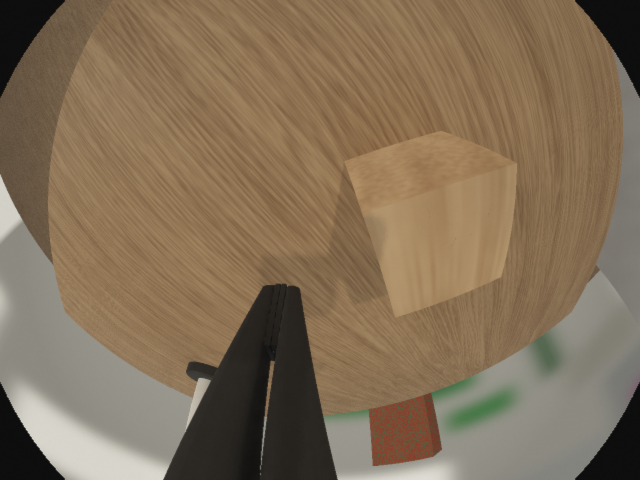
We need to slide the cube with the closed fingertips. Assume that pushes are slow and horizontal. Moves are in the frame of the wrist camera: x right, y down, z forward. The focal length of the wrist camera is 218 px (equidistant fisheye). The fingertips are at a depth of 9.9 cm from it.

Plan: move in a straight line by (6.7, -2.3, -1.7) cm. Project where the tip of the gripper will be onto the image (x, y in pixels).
(437, 245)

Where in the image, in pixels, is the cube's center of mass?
(426, 215)

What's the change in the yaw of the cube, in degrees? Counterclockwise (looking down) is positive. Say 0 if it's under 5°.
15
